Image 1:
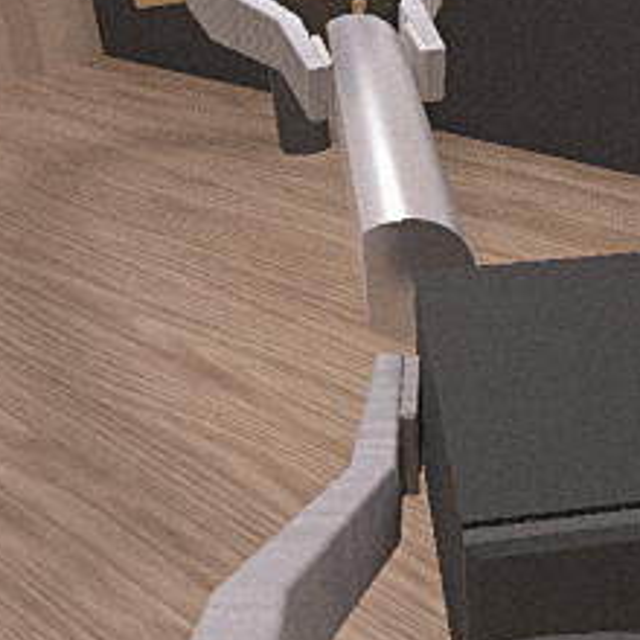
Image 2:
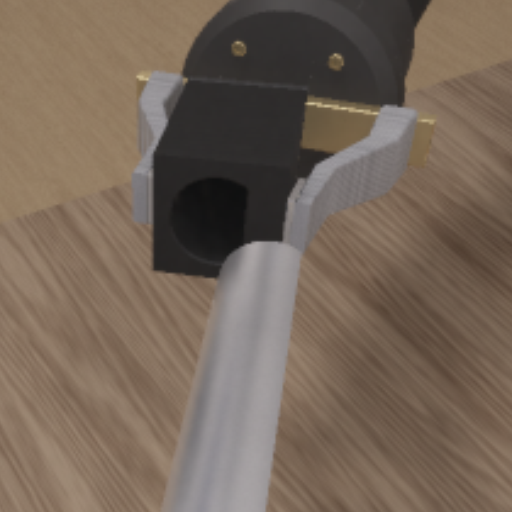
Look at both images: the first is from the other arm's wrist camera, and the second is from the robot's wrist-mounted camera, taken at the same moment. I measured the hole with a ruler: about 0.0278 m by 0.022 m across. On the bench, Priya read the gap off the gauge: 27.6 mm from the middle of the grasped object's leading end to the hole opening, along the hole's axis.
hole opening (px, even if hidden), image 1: [530, 356]
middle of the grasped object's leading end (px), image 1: [406, 280]
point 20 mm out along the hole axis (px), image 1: [509, 290]
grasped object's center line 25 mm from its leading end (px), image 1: [392, 216]
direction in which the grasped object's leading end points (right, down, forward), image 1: [0.18, 0.51, -0.84]
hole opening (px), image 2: [216, 222]
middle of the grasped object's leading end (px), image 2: [268, 284]
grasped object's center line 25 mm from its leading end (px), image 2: [257, 341]
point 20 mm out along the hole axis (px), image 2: [205, 258]
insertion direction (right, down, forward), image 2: [0.23, -0.68, 0.70]
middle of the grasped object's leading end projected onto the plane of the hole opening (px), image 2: [279, 232]
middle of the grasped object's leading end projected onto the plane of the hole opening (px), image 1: [422, 370]

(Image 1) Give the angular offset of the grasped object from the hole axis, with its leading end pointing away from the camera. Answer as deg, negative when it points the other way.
-1

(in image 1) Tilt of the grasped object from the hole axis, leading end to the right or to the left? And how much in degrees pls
right, 1°

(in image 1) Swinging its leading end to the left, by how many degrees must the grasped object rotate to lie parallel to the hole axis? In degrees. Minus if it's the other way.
1

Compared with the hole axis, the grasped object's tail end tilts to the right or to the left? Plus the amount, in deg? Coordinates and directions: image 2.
right, 1°
